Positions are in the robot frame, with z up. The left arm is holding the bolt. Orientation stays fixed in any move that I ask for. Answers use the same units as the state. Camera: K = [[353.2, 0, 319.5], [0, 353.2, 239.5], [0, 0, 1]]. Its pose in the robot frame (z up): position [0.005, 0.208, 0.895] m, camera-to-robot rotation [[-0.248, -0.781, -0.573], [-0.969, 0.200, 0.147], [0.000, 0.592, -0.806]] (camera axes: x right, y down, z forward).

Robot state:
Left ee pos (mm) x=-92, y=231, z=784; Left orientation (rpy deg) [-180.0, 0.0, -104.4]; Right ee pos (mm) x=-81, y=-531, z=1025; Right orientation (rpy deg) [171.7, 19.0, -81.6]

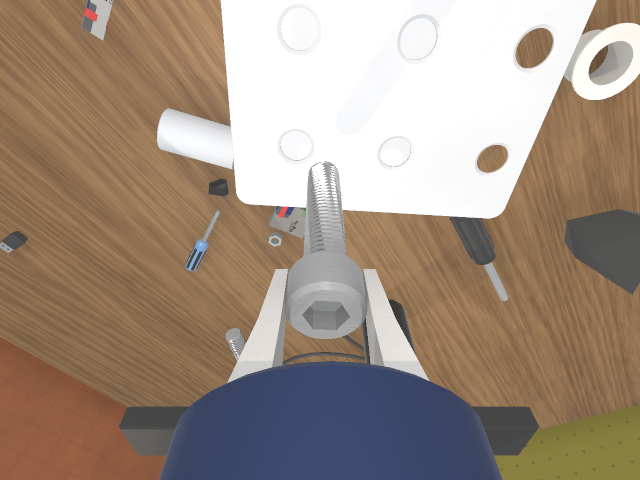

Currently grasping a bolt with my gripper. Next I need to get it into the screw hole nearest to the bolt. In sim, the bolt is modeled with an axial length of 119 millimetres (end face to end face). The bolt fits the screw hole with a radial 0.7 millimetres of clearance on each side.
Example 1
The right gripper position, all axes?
x=-81, y=-531, z=1025
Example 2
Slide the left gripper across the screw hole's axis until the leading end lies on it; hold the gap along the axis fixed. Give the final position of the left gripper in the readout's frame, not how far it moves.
x=-79, y=247, z=784
